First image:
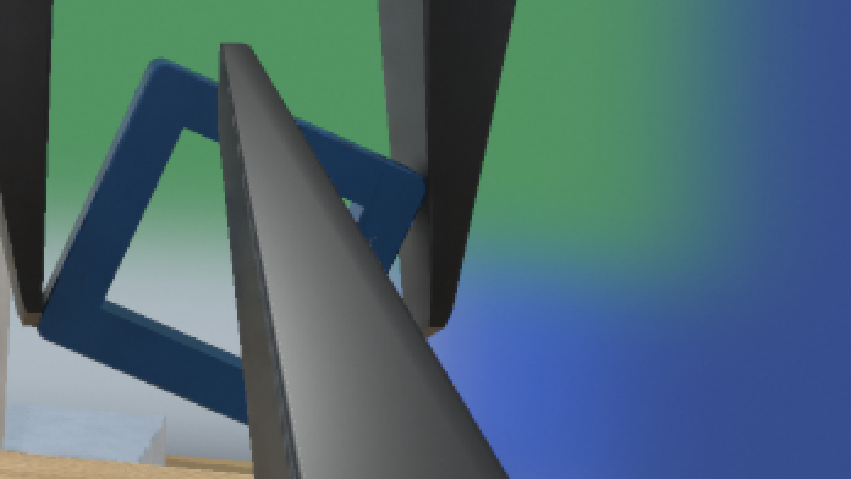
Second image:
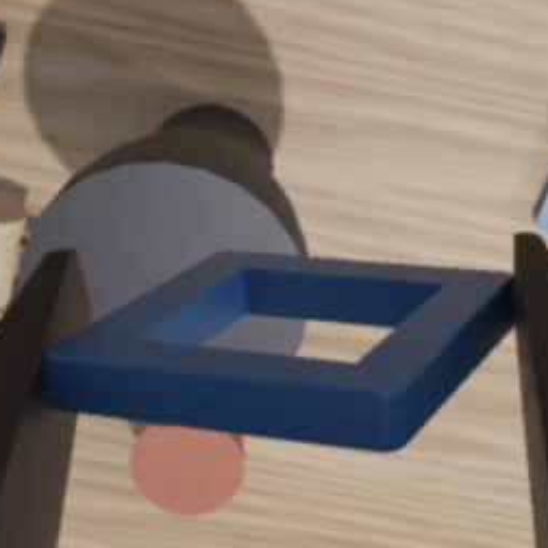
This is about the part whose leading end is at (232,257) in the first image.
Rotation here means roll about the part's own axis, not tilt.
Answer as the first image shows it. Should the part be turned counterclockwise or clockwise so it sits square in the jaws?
counterclockwise

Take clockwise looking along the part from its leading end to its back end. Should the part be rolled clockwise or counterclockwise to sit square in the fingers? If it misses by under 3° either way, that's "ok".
counterclockwise

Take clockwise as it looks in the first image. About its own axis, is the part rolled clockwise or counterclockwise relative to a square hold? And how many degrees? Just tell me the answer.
21° clockwise
